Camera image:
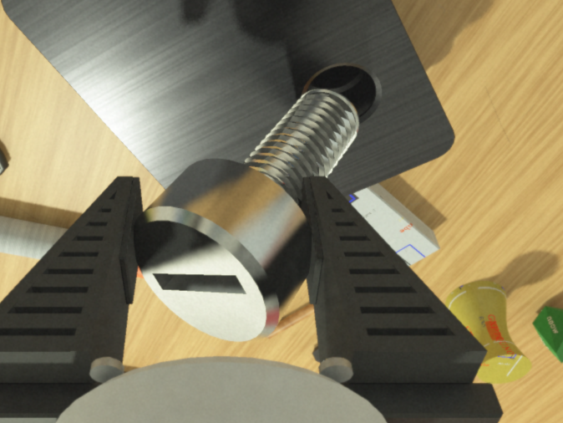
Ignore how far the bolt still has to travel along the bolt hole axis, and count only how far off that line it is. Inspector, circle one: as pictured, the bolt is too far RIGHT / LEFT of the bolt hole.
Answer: Left
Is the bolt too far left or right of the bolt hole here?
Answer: left
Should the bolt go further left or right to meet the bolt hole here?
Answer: right
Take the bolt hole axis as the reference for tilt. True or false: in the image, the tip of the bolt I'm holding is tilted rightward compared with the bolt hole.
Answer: True
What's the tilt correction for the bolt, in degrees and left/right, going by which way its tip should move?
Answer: 30° left
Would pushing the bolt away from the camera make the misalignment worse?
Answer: Yes
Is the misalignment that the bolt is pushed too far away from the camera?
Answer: Yes
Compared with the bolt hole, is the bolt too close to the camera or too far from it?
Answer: Too far
